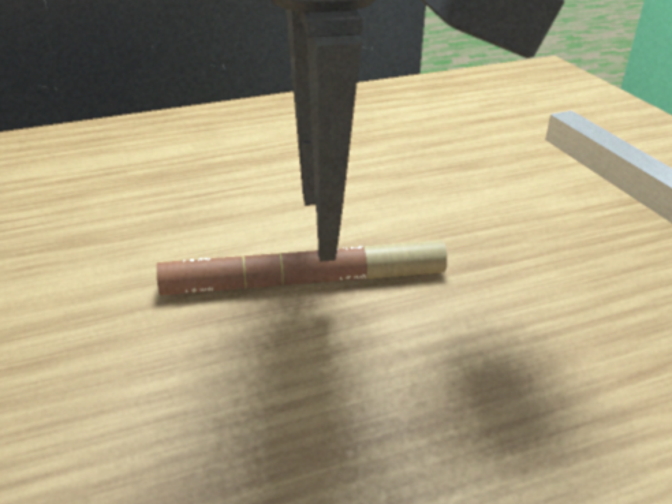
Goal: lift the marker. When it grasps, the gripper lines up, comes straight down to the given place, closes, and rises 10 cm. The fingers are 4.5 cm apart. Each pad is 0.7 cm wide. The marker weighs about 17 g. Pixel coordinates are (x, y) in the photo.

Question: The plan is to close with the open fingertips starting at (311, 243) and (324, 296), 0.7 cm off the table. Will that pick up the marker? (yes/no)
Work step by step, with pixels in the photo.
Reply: Way in: clear.
The fingers overlap it by 0.9 cm from their tips.
Width at the pads: 1.5 cm
Once gripped, the pads press on it head-on.
Weight: about 17 g
Center of mass: (304, 267), 0.7 cm horizontally from the middle of where it's gripped
The pads can hold that.
Answer: yes
